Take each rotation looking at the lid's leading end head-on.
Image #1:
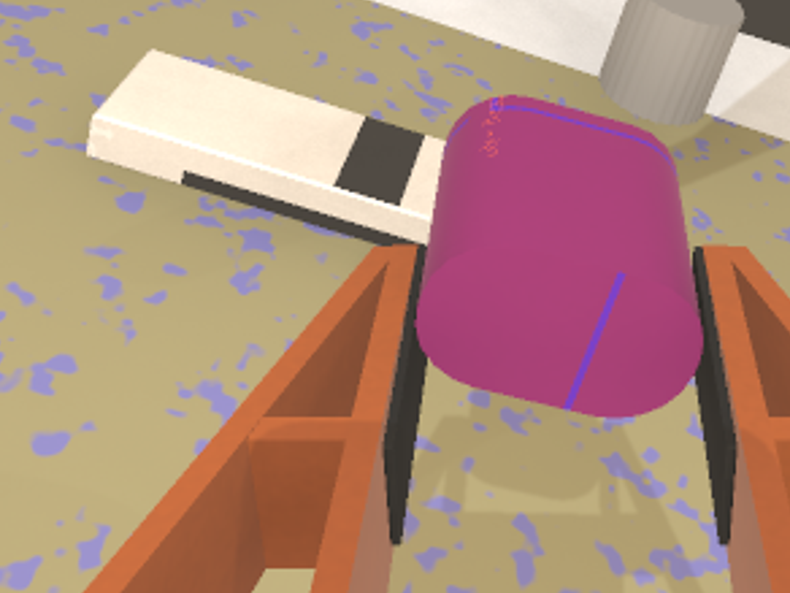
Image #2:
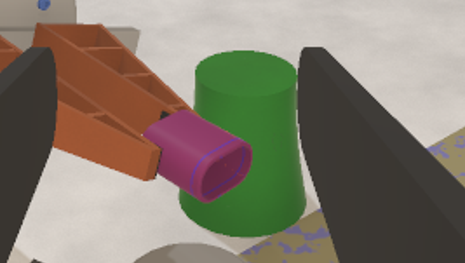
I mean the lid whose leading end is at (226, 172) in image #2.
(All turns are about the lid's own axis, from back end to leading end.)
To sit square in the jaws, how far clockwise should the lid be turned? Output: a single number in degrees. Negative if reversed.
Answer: +17.3
